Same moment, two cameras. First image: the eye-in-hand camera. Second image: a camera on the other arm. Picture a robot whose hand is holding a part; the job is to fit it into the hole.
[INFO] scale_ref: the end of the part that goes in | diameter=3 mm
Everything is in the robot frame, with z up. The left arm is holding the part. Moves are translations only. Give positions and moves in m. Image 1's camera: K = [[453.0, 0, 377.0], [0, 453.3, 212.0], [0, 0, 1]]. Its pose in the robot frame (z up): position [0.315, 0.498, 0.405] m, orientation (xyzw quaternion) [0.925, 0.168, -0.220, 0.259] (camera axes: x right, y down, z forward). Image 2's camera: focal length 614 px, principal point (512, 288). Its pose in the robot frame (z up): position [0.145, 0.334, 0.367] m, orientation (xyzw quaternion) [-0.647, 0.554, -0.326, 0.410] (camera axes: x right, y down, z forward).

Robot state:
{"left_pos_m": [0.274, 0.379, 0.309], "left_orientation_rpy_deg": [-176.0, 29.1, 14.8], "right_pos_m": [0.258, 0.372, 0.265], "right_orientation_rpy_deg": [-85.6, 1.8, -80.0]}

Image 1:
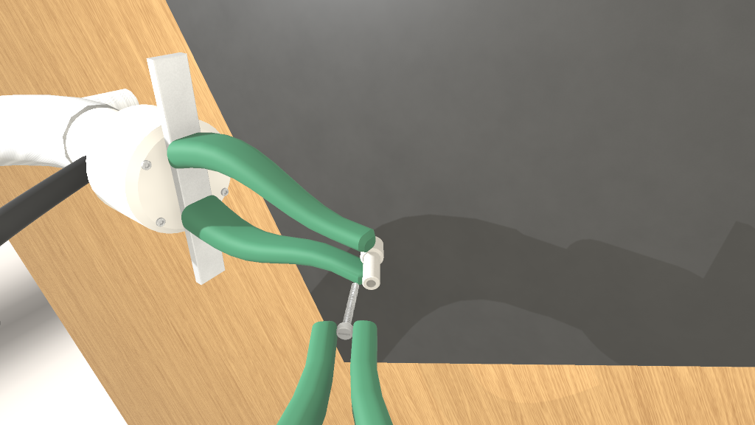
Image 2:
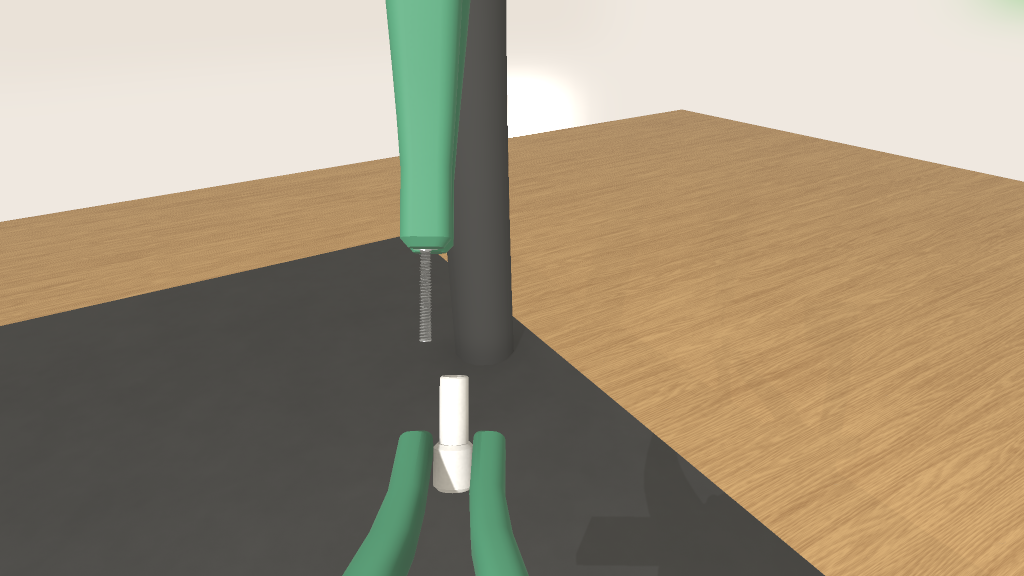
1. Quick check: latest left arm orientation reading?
[-176.0, 29.1, 14.8]

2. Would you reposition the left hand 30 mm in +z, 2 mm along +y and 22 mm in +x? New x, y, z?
[0.296, 0.381, 0.339]
